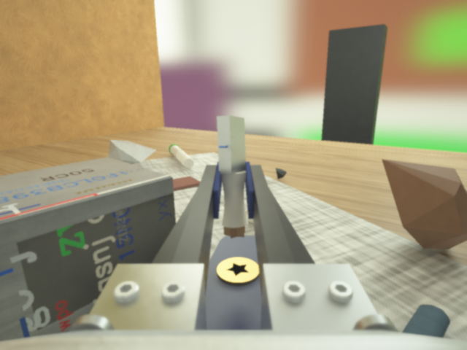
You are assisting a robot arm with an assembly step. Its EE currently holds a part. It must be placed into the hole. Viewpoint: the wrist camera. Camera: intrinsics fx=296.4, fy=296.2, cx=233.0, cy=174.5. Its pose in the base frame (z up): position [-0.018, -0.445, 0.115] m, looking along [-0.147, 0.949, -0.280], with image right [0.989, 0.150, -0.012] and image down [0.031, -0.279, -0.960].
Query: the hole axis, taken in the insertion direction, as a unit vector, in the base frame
[0.00, 0.00, -1.00]
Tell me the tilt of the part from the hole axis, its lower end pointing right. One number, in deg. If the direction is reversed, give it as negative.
1
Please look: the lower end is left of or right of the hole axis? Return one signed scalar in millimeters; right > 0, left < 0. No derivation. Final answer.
-1.1
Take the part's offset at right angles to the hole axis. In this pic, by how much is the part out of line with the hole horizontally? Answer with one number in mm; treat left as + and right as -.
+1.1 mm
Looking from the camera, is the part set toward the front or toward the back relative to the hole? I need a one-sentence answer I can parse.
It is set toward the front.
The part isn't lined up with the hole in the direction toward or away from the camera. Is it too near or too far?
Too near
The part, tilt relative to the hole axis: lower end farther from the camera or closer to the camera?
closer
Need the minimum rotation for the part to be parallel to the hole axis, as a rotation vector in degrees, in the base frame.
[10, 3, 0]
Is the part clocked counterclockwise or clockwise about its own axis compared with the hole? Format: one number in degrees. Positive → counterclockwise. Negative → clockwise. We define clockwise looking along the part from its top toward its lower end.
-12
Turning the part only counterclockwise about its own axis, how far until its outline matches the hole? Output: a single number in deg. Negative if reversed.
12
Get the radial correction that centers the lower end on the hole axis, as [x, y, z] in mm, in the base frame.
[0.5, 3.9, 0.0]
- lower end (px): (235, 235)
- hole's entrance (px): (238, 269)
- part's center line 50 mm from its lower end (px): (231, 120)
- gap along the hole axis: 19.8 mm
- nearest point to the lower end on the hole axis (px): (237, 231)
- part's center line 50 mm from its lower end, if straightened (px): (234, 121)
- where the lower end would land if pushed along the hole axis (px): (235, 273)
